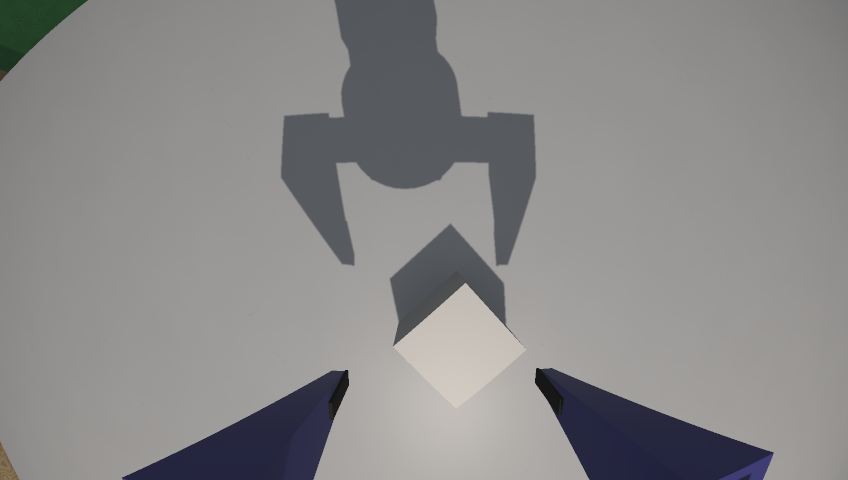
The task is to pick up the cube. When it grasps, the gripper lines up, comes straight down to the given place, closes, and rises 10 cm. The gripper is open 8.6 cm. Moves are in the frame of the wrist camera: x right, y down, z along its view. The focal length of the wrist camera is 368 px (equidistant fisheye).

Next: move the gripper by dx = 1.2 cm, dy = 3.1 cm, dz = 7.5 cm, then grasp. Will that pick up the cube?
No.

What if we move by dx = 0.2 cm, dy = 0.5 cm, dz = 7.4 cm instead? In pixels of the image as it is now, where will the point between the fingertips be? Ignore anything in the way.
[441, 344]

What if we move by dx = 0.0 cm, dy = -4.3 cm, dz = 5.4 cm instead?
[439, 274]

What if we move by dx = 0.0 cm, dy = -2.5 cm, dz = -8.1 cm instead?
[462, 409]

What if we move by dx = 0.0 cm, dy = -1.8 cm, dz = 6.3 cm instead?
[438, 314]

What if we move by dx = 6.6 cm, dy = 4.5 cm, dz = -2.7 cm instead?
[589, 478]

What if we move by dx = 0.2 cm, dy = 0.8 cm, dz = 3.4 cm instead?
[442, 371]

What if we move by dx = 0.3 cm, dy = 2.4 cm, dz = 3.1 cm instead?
[444, 399]

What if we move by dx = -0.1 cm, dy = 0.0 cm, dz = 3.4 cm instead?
[438, 356]
